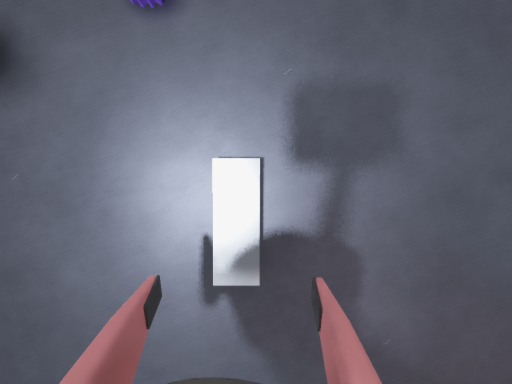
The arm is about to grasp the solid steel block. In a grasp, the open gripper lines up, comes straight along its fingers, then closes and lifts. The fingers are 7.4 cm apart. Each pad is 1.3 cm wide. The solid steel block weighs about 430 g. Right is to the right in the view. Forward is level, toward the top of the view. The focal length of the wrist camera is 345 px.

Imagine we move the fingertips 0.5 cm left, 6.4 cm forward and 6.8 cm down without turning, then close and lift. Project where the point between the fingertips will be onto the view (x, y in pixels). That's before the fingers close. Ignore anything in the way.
(235, 160)

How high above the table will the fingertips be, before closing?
2.1 cm

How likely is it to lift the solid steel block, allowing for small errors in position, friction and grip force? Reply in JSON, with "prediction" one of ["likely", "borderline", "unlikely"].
{"prediction": "borderline"}
